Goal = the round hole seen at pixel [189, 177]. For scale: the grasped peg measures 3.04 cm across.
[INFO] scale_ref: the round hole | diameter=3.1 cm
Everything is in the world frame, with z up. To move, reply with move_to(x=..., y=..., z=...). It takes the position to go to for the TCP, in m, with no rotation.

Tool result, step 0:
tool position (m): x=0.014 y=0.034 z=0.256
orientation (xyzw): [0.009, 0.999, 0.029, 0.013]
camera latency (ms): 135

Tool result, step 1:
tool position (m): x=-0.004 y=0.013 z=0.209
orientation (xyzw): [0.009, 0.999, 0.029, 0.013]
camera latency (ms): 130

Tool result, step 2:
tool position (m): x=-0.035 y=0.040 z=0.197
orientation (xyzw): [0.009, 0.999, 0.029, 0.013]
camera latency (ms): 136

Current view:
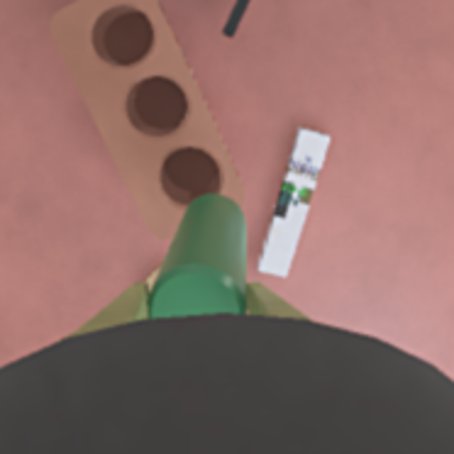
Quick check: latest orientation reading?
[0.009, 0.999, 0.029, 0.013]
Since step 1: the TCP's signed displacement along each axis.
x=-0.031 y=0.027 z=-0.012
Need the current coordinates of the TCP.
x=-0.035 y=0.040 z=0.197
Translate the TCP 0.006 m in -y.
move_to(x=-0.035, y=0.034, z=0.197)
